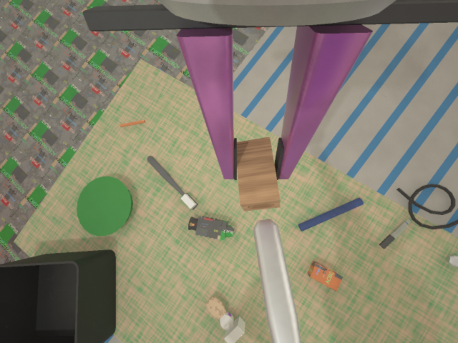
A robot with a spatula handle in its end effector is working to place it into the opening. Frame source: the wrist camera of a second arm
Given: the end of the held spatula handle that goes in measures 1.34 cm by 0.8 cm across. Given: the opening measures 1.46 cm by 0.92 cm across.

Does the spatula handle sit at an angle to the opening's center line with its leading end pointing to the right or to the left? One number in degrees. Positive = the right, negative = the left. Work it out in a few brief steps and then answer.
Leading end at (264, 220)
30 mm back along its center line: (275, 283)
If it were straight, that would be at (271, 283)
The difference has a component of 3.6 px to the right
At about 2.12 px/mm, that's 3.6 / 2.12 = 1.7 mm
Its back end leans asin(1.7 / 30) = 3° that way, so its leading end points to the left
Answer: -3
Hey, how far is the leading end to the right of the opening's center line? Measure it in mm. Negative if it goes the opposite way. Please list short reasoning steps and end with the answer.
Leading end at (264, 220), opening at (260, 206)
Gap along the axis ≈ 7.7 mm
Pushed straight in, it lands at (262, 206)
Its miss has a component of 1.3 px to the right
Scale that way ≈ 1.84 px/mm
Offset = 1.3 / 1.84 = 0.7 mm
Answer: +0.7
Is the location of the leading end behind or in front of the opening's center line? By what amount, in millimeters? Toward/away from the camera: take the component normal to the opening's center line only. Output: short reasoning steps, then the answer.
Leading end at (264, 220), opening at (260, 206)
Gap along the axis ≈ 7.7 mm
Pushed straight in, it lands at (262, 206)
Its miss has a component of 0.8 px away from the viewer
Scale that way ≈ 0.46 px/mm
Offset = 0.8 / 0.46 = 1.7 mm
Answer: 1.7 mm behind
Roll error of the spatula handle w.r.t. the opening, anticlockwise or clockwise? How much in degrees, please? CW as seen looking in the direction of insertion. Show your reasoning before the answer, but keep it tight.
Across its leading end, its midline runs from (256, 222) to (271, 219)
Matched to the opening, that would run from (256, 222) to (271, 219)
So it's rolled about 0°
Answer: 0°
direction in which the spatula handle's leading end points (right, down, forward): [-0.10, -0.87, 0.48]
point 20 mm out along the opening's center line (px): (265, 244)
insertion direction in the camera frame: [-0.06, -0.91, 0.41]
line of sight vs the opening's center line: 75°
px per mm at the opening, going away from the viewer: 0.5
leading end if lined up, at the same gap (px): (262, 220)
